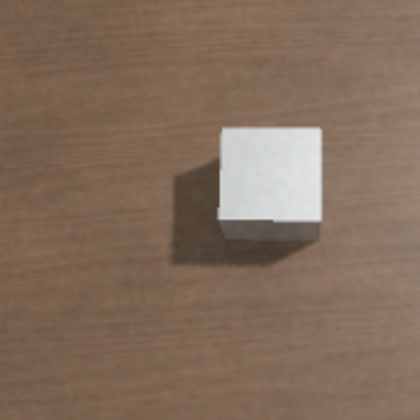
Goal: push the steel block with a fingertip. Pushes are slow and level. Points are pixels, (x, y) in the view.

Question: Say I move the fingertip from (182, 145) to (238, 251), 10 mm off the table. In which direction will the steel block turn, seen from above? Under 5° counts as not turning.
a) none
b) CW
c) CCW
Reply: c
